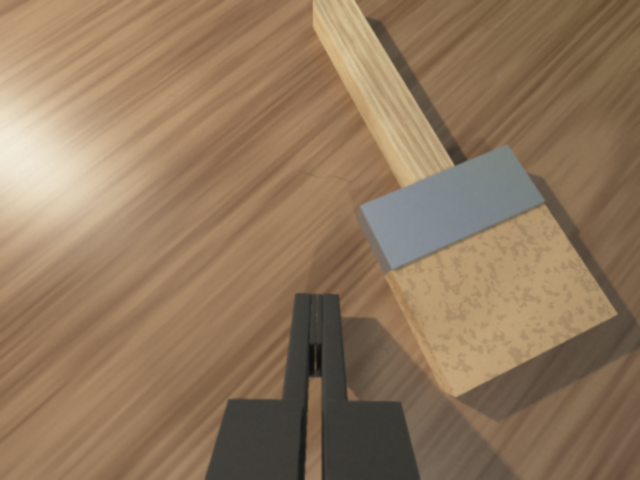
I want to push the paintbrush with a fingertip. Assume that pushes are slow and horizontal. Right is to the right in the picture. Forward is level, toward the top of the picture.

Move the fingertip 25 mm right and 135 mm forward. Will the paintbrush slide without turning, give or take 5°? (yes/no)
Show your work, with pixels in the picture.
The push goes from (316, 309) to (371, 16).
In the picture, it goes mostly up.
The center of mass is at (438, 196).
The push's line passes left of the center of mass.
Pushing up, left of the center of mass, turns it clockwise.
Answer: no
